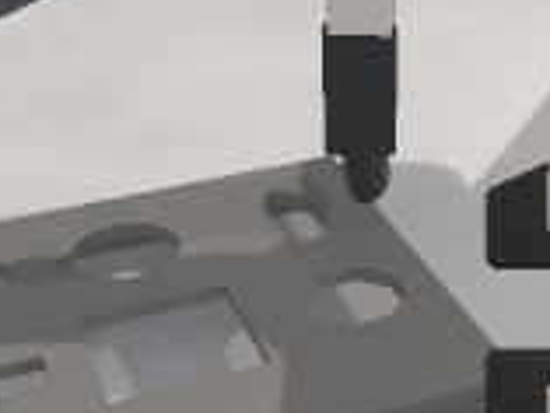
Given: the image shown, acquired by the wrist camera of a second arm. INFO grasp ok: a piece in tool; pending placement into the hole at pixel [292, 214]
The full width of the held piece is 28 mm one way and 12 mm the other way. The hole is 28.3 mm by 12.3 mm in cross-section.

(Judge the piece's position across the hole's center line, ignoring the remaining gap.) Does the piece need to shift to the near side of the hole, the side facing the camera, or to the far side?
near

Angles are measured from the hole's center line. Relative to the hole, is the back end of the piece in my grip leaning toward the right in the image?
No

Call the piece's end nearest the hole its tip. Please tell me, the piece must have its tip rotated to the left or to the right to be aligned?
To the left.

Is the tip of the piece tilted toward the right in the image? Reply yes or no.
yes

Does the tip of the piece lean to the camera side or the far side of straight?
It leans to the far side, by 5°.

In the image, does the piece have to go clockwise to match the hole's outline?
No.

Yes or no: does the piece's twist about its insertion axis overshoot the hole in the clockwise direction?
Yes

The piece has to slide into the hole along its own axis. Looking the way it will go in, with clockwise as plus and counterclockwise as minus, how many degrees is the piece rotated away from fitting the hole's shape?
+21°

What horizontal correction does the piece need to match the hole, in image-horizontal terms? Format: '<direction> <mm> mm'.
left 19 mm

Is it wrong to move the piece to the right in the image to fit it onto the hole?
Yes

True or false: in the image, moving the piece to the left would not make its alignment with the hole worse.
True
